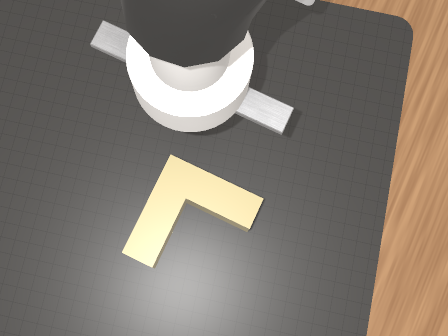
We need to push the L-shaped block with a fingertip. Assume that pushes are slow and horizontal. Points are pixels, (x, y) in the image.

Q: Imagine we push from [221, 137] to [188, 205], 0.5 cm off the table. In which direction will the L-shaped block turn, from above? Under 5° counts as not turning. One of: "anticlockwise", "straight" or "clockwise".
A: straight
